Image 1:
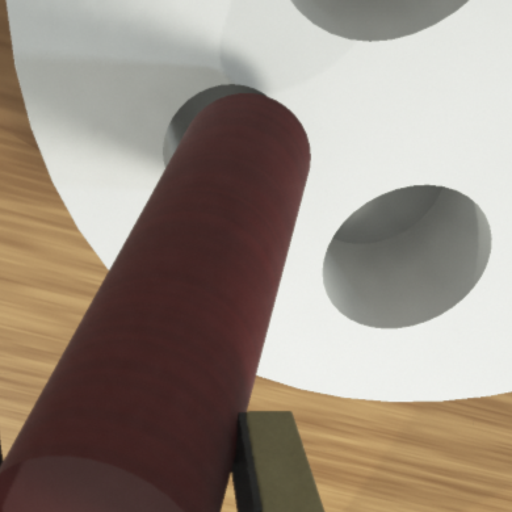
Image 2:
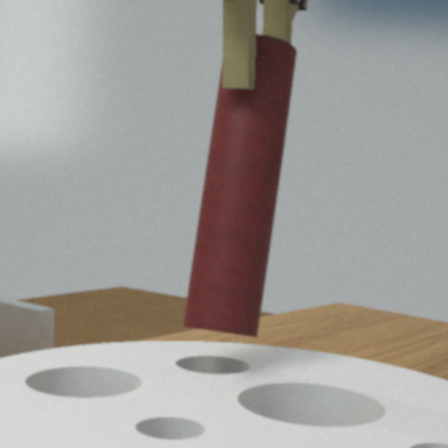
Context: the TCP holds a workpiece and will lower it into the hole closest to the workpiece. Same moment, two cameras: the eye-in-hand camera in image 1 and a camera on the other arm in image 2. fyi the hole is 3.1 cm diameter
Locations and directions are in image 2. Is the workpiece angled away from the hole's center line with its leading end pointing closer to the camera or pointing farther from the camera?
Closer

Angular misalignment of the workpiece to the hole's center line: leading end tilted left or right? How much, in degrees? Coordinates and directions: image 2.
Left, 5°

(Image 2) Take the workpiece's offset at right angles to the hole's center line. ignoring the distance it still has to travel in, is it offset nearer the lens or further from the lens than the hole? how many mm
nearer the lens, 4.4 mm

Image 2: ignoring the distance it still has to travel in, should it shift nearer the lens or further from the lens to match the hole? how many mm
further from the lens, 4.4 mm
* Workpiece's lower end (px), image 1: (244, 161)
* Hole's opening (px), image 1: (225, 149)
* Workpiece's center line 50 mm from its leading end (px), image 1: (200, 269)
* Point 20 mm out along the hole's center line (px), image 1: (229, 186)
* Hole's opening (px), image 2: (213, 364)
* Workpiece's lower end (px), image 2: (219, 332)
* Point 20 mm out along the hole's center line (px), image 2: (215, 316)
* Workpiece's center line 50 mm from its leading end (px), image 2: (237, 209)
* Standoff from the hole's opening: 0.0147 m
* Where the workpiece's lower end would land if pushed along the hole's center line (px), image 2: (217, 367)
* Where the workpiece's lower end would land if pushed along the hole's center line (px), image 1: (240, 135)

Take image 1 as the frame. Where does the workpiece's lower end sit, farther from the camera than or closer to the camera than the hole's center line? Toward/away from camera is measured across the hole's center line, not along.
Closer

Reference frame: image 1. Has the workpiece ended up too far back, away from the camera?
No

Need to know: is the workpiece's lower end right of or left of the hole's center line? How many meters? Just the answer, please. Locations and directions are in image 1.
Right, 0.0040 m

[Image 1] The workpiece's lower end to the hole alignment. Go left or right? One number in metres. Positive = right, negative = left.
-0.0040
